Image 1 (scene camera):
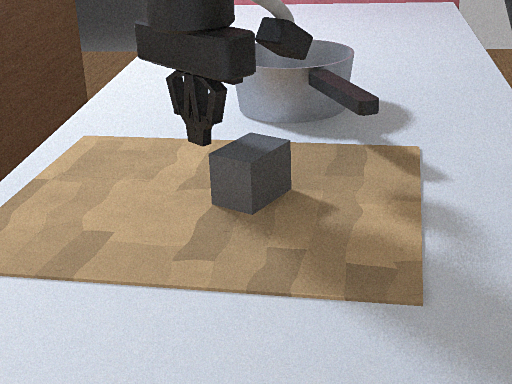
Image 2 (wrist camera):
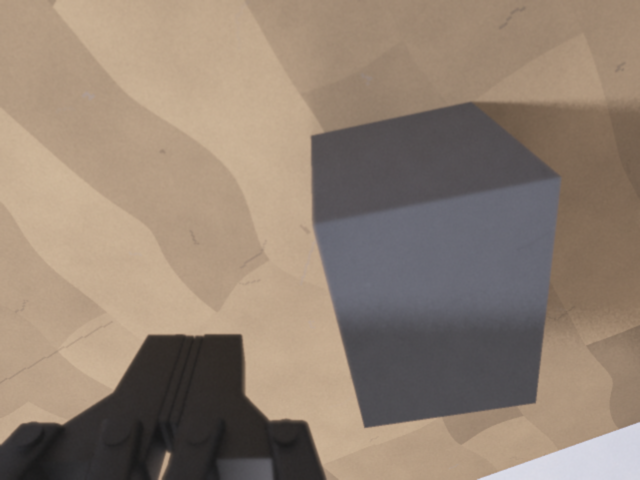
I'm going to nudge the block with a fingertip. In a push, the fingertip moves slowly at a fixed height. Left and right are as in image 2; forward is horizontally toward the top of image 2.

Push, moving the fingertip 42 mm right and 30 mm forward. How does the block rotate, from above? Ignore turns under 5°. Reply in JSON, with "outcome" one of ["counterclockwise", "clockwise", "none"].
{"outcome": "clockwise"}

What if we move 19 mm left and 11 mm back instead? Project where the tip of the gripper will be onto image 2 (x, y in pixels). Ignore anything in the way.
(127, 382)

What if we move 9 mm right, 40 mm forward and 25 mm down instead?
(234, 145)
